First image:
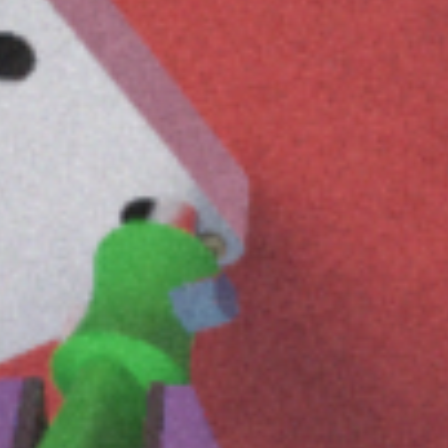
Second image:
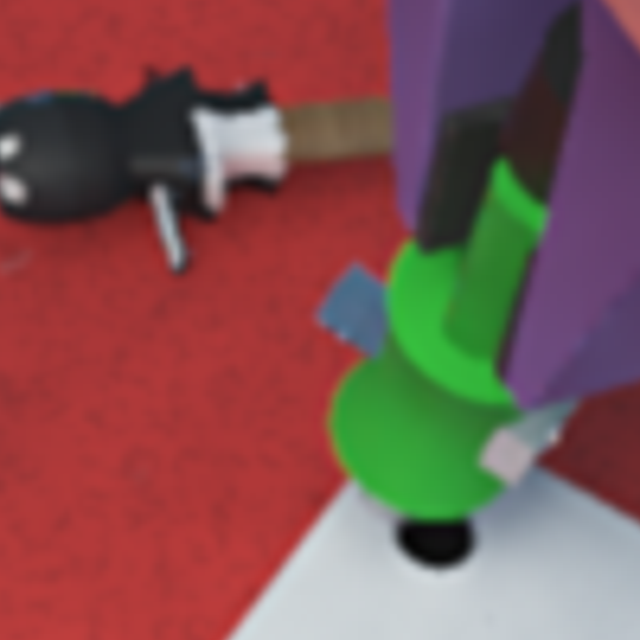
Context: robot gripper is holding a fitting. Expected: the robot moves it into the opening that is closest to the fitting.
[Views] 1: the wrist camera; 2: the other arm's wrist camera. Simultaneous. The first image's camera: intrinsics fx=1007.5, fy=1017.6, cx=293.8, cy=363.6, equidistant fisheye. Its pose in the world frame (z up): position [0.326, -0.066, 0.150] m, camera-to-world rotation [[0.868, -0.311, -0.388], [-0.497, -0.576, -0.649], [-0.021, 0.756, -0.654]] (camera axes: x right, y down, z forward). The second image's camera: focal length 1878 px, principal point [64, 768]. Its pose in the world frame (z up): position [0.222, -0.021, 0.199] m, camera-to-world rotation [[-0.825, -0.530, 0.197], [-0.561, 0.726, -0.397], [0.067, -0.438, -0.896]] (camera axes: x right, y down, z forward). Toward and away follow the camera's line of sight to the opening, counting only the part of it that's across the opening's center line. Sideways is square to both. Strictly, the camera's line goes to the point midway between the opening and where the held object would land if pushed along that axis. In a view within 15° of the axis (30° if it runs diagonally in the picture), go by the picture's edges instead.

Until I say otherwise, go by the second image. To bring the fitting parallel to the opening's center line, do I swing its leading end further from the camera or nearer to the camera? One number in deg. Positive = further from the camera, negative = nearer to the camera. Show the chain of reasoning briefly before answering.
If it were straight, the fitting would be seen about 37° from end-on
It's seen about 32° from end-on
Its rear end leans 37 - 32 = 5° nearer to the camera, so its leading end points further from the camera
Answer: -5
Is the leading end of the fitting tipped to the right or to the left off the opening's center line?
Left
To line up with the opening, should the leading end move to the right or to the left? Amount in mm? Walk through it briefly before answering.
Leading end at [392, 490], opening at [434, 535]
Gap along the axis ≈ 3.1 mm
Pushed straight in, it lands at [386, 505]
Its miss has a component of 55.4 px to the left
Scale that way ≈ 8.61 px/mm
Offset = 55.4 / 8.61 = 6.4 mm
Answer: 6.4 mm right
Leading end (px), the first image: [176, 217]
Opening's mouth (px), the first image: [147, 219]
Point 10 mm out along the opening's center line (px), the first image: [139, 258]
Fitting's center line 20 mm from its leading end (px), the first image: [148, 299]
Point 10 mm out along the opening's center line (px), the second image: [456, 485]
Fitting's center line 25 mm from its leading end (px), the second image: [456, 376]
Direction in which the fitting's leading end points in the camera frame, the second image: [-0.10, 0.33, 0.94]
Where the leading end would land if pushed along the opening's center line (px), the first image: [178, 205]
